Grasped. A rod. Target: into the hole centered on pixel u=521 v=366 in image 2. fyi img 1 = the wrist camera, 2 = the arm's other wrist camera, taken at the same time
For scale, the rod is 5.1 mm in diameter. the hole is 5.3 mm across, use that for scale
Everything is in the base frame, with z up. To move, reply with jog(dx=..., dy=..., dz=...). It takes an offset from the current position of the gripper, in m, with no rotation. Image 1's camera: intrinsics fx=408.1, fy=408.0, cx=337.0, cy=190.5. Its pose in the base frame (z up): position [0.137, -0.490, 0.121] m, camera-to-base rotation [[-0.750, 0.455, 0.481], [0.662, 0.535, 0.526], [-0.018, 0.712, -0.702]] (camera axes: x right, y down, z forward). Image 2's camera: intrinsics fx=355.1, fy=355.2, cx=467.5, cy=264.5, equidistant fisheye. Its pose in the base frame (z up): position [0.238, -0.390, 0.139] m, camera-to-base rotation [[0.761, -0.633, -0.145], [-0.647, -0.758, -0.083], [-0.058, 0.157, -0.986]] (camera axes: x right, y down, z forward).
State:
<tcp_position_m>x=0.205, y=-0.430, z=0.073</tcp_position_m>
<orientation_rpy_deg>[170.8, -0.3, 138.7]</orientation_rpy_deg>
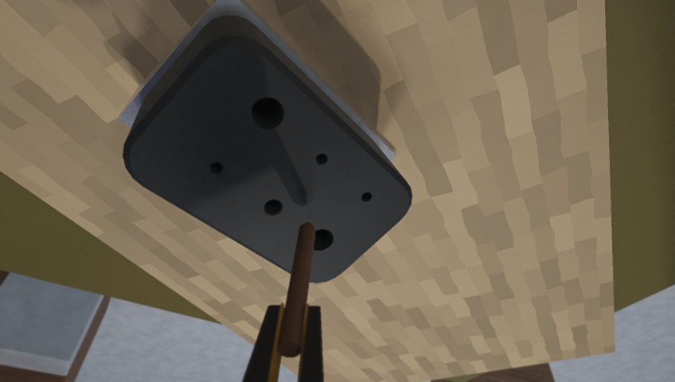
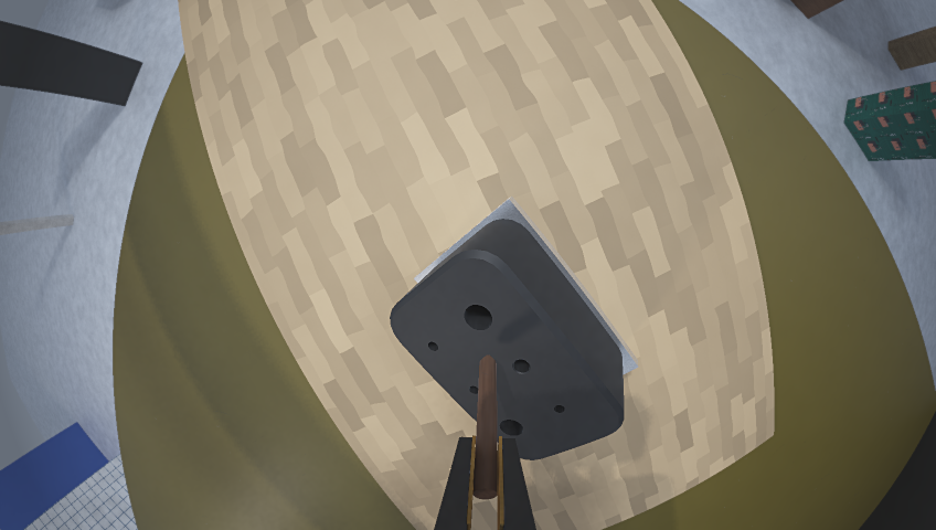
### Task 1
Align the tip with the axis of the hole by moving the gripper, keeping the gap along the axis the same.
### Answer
jog(dx=0.003, dy=-0.010, dz=0.001)

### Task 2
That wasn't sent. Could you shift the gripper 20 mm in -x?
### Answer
jog(dx=-0.020, dy=0.000, dz=0.000)

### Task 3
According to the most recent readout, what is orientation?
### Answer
[170.8, -0.3, 138.7]
